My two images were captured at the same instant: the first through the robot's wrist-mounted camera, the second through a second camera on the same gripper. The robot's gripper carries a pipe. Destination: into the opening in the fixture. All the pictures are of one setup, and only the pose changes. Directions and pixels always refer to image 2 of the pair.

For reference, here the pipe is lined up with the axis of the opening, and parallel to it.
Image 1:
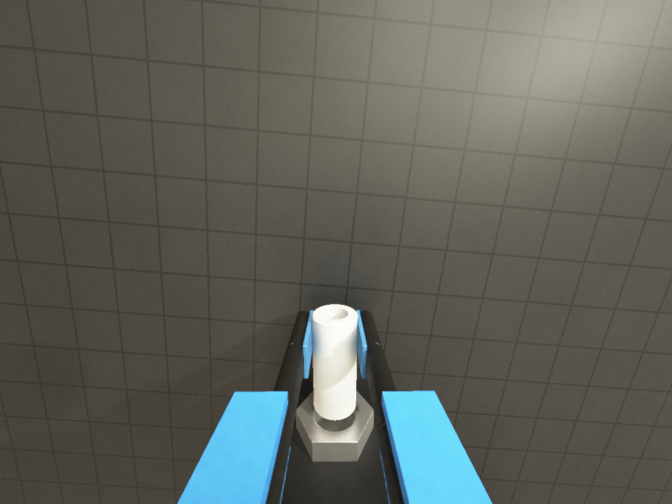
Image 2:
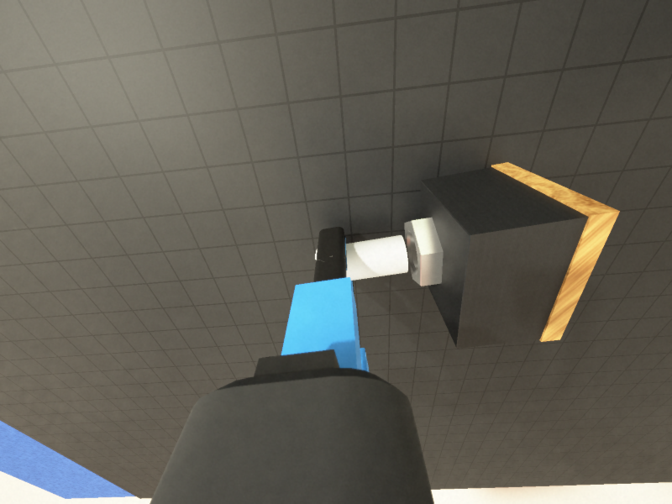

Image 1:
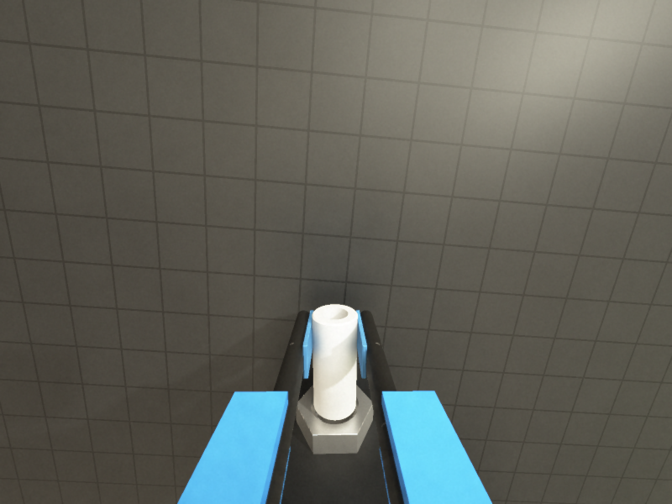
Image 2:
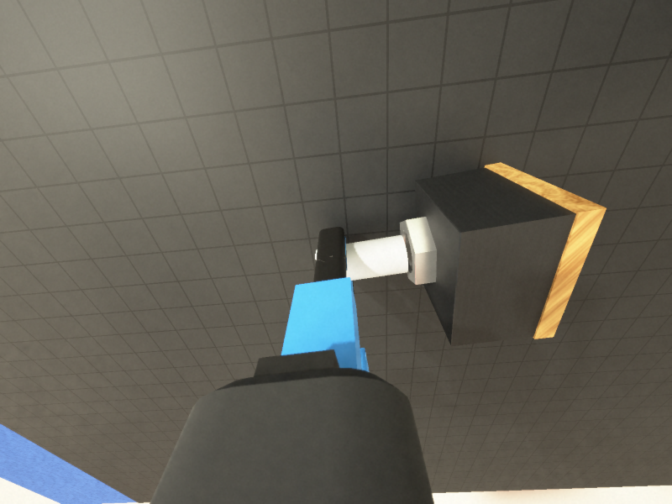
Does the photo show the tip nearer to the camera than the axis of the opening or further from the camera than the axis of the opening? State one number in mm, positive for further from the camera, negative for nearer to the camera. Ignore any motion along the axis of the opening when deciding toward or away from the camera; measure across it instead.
-2
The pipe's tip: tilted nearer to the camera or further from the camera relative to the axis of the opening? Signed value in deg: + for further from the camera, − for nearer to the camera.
0
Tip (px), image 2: [403, 253]
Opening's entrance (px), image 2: [406, 251]
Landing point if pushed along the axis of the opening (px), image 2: [407, 253]
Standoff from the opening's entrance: 3 mm

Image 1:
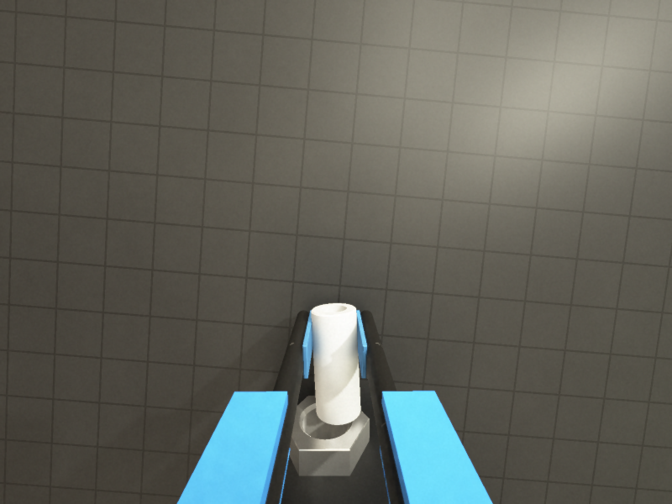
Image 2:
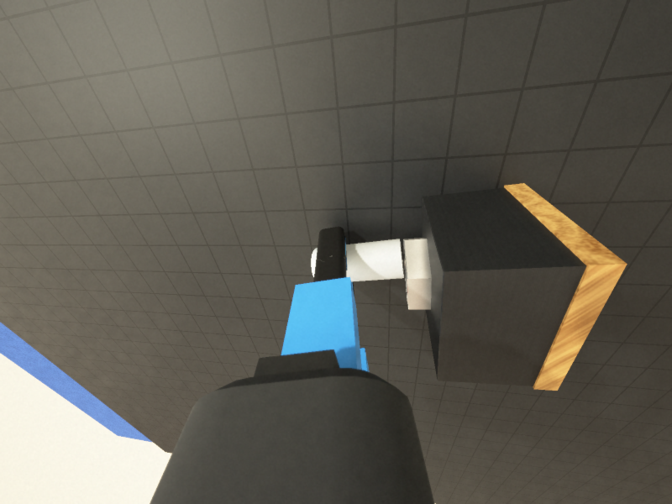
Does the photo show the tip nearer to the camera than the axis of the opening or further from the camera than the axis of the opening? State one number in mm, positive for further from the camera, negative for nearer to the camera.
0
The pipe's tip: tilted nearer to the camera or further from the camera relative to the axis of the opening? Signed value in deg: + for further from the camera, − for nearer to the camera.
-2
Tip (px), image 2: [402, 258]
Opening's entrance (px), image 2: [405, 272]
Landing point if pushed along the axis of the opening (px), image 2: [404, 258]
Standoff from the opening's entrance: 2 mm

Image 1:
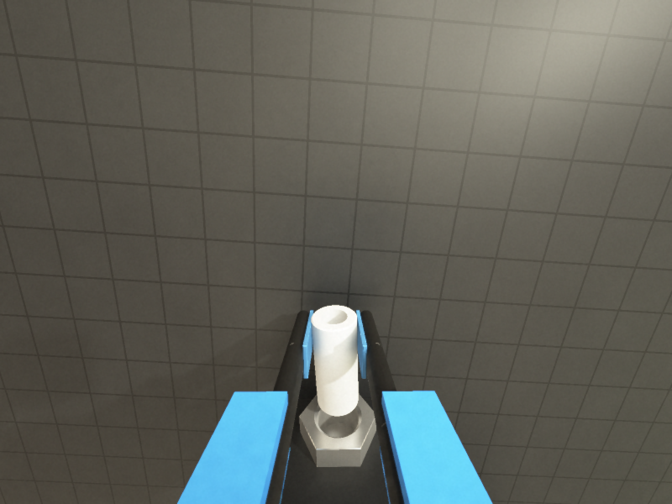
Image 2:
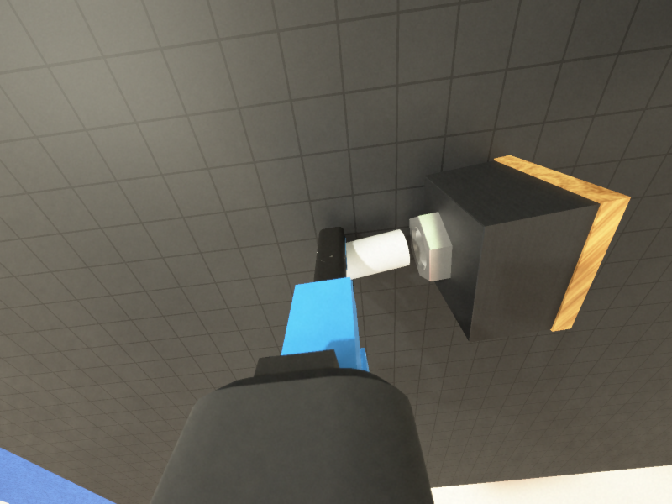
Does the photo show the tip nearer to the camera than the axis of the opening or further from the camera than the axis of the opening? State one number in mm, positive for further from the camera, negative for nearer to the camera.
4
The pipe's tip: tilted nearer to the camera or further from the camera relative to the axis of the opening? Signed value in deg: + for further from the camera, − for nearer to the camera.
2
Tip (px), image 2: [403, 247]
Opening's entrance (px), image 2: [418, 248]
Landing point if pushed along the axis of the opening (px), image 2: [416, 244]
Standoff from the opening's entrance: 10 mm

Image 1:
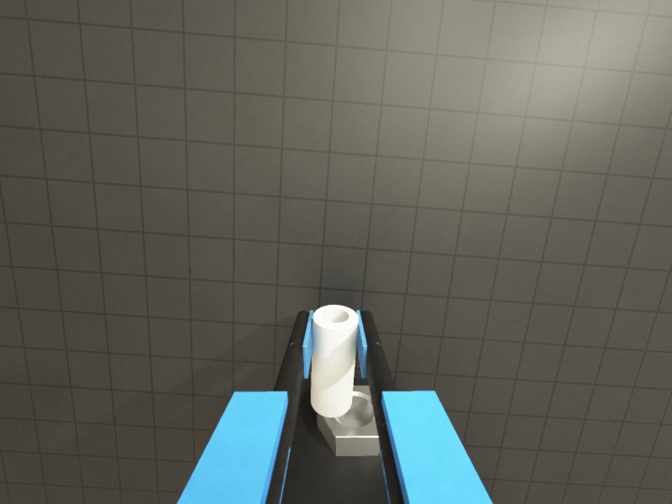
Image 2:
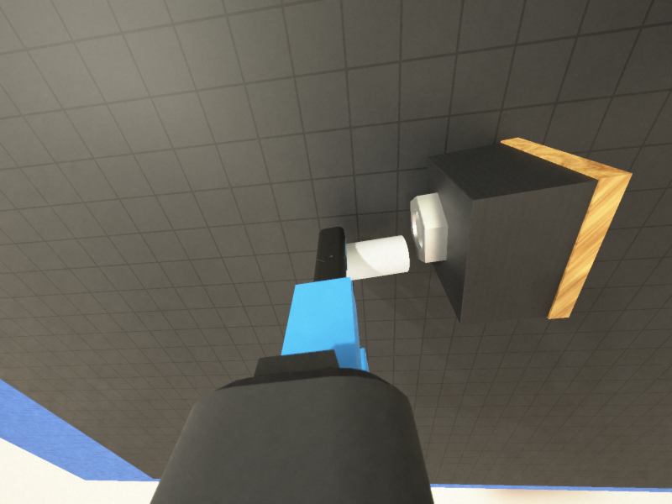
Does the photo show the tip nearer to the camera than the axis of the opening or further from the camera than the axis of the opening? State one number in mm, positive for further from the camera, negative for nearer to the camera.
5
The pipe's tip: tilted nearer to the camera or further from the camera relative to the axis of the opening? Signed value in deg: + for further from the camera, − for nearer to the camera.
7
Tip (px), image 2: [403, 253]
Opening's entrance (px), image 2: [417, 230]
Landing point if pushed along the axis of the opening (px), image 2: [418, 251]
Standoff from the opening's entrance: 11 mm

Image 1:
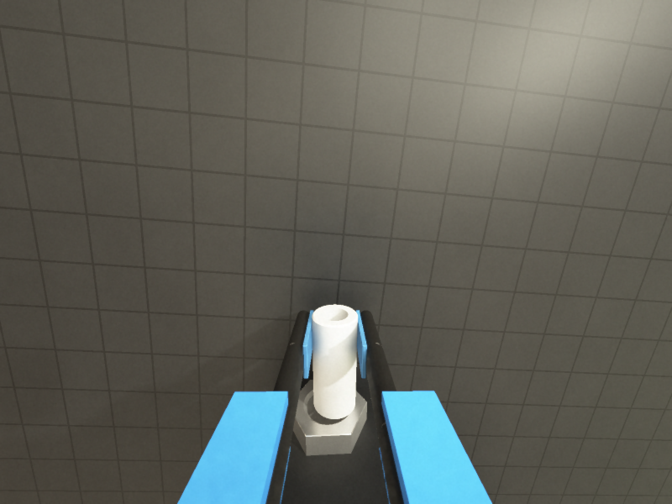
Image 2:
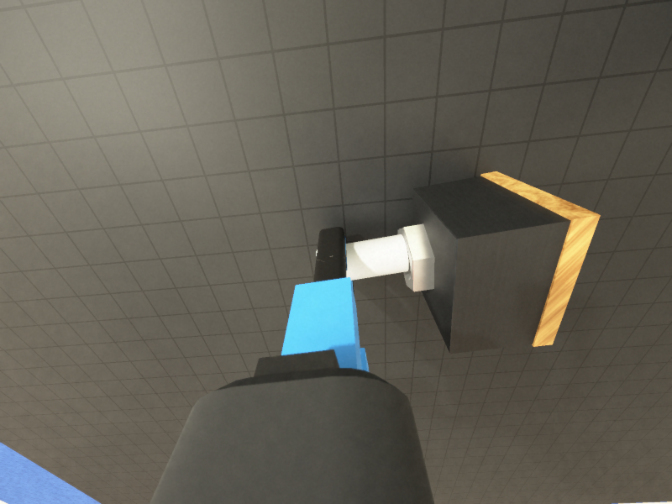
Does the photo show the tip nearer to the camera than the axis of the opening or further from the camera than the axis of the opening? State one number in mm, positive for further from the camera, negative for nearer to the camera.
-1
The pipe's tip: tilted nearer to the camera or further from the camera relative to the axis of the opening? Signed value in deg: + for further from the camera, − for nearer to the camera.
1
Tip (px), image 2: [403, 252]
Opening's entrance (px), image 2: [405, 258]
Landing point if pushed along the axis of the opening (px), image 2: [404, 252]
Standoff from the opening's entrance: 0 mm
